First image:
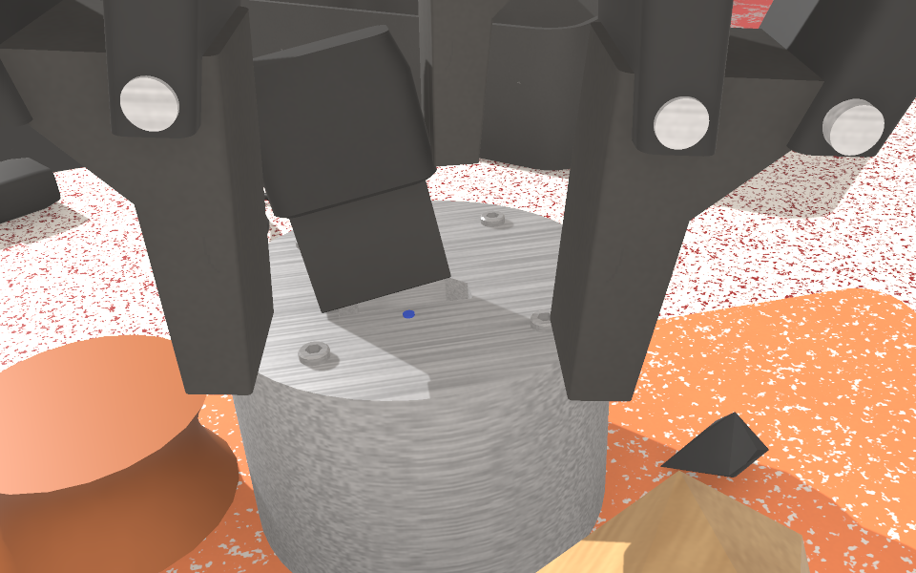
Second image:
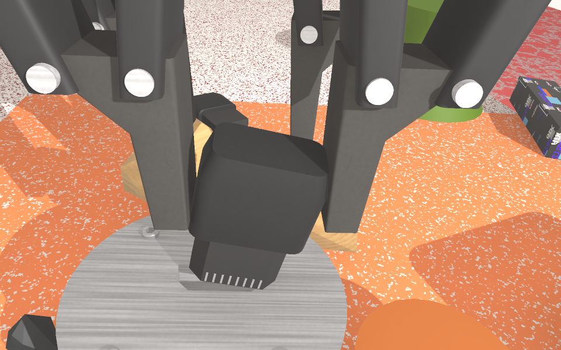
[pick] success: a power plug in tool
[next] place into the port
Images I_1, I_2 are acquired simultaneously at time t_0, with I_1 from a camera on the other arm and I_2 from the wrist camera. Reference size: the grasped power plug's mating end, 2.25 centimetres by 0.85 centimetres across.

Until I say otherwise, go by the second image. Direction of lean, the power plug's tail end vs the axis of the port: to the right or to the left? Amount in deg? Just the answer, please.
9.4° right

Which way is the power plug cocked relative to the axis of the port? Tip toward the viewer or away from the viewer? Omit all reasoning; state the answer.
away
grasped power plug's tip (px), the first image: (385,285)
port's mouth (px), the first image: (403,293)
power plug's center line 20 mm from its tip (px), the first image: (352,176)
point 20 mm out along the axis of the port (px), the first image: (393,186)
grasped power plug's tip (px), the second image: (232,272)
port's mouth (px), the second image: (220,277)
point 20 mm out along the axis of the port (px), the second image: (222,218)
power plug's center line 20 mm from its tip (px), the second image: (249,219)
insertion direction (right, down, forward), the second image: [-0.09, 0.83, 0.55]
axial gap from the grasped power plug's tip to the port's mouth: 2.1 mm
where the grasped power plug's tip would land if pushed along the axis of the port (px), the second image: (232,277)
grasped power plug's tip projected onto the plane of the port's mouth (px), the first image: (386,296)

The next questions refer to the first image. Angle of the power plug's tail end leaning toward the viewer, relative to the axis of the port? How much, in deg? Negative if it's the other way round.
-5.7

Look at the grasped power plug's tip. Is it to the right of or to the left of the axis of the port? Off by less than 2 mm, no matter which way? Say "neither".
left

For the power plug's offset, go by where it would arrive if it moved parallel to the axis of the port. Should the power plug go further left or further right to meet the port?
right
